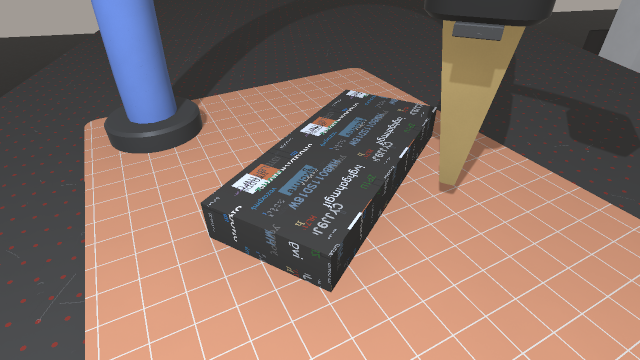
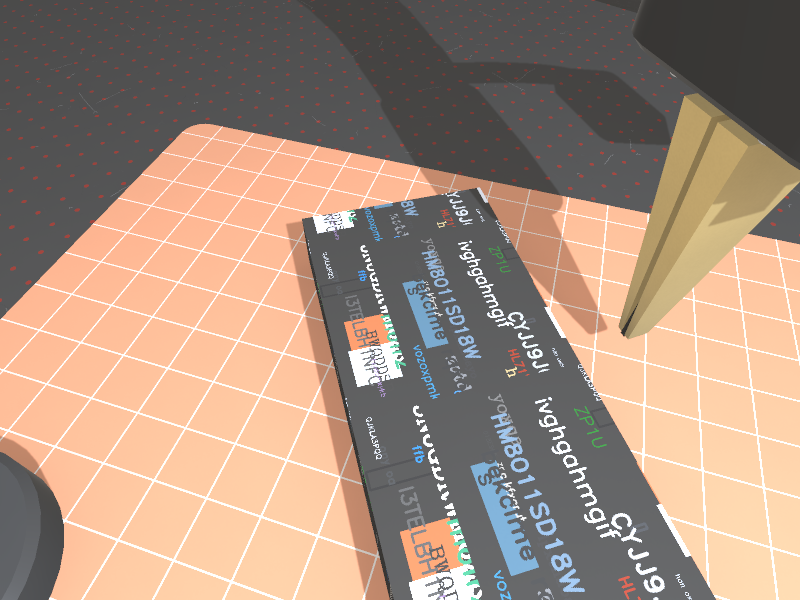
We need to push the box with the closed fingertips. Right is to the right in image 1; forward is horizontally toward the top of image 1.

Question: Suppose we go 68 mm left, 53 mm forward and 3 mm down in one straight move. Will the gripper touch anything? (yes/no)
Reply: yes
